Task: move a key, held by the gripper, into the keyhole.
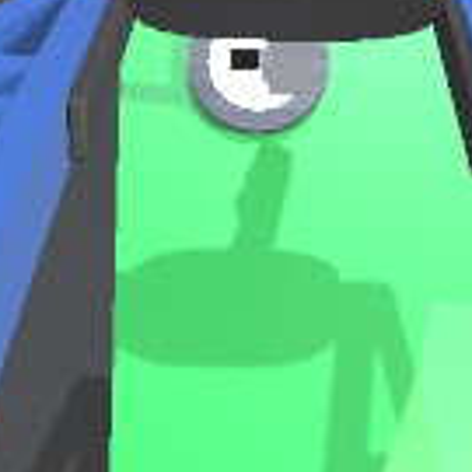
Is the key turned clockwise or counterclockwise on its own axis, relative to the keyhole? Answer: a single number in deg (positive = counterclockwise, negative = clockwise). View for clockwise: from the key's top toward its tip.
-1
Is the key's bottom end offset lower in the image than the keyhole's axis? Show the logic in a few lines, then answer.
Tip at (281, 87), keyhole at (258, 60)
Gap along the axis ≈ 11.1 mm
Pushed straight in, it lands at (281, 103)
Its miss has a component of 42.8 px down in the image
Scale that way ≈ 8.1 px/mm
Offset = 42.8 / 8.1 = 5.3 mm
Answer: yes
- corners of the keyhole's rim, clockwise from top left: (230, 49), (286, 49), (286, 71), (230, 71)
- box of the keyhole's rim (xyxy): [230, 49, 286, 71]
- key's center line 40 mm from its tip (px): (284, 4)
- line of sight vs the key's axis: 10°
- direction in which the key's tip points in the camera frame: [0.03, 0.22, 0.98]
